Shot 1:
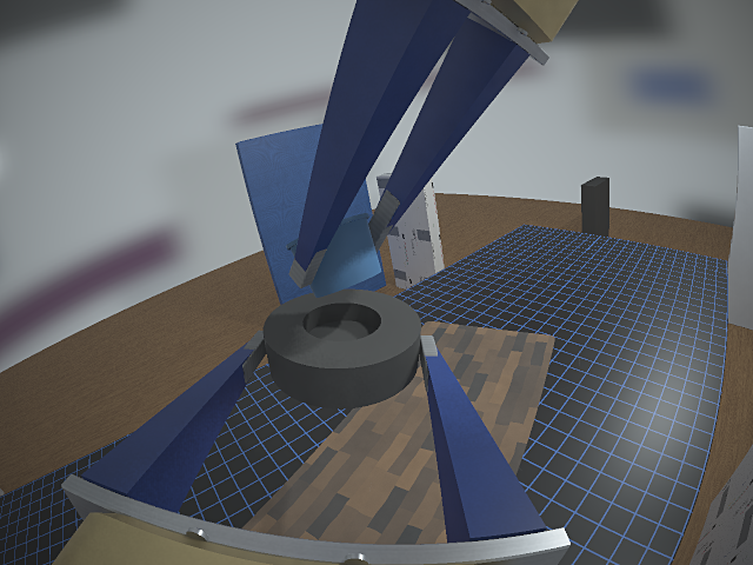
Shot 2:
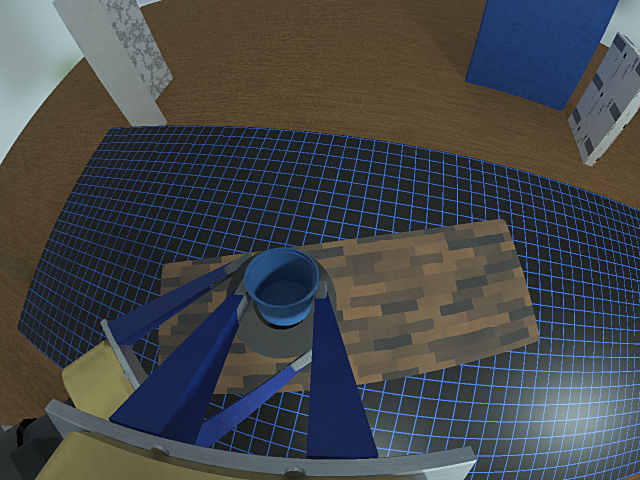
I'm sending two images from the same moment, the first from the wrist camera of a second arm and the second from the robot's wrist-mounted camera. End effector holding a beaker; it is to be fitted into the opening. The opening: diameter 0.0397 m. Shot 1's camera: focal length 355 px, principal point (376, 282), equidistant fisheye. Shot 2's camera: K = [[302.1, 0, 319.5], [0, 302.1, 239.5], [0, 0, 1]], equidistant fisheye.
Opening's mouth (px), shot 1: (341, 320)
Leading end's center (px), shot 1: (348, 284)
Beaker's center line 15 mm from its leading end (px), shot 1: (337, 255)
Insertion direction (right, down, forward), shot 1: [0.00, 0.92, 0.39]
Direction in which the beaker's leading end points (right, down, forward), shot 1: [0.37, 0.92, 0.10]
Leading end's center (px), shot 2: (284, 301)
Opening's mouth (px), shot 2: (281, 301)
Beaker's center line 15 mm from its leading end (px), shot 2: (283, 288)
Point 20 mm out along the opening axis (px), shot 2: (278, 298)
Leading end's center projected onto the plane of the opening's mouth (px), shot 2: (286, 304)
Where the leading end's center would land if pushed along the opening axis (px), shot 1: (349, 318)

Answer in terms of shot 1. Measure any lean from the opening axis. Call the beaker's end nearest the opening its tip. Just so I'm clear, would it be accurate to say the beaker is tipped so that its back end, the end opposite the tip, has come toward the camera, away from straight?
No

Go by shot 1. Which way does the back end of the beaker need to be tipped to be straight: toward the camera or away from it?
The back end needs to be tipped toward the camera.

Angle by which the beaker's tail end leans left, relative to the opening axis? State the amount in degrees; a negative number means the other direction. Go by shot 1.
20
